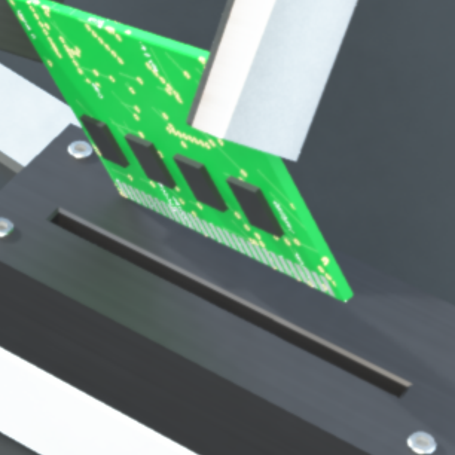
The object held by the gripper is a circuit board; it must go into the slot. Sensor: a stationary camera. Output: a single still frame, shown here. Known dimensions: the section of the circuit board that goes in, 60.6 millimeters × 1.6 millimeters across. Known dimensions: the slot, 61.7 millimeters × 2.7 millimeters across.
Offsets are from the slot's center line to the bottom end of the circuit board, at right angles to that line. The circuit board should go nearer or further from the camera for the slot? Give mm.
Further, 1.3 mm.
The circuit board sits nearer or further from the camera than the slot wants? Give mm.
Nearer, 1.3 mm.
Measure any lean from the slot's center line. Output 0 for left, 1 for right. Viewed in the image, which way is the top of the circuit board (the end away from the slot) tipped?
0
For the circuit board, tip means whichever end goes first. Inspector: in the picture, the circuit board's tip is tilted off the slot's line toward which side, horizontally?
Right
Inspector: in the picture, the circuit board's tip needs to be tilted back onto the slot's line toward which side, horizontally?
Left
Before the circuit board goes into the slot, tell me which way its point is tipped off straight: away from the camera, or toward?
Toward
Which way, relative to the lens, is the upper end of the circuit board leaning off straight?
Away from the lens
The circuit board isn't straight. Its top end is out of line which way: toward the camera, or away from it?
away
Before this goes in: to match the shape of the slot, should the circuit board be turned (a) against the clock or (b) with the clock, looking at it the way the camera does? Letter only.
a
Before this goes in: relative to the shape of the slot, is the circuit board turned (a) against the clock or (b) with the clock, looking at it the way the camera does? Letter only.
b
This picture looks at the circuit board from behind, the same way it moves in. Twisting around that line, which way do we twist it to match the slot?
Counterclockwise.
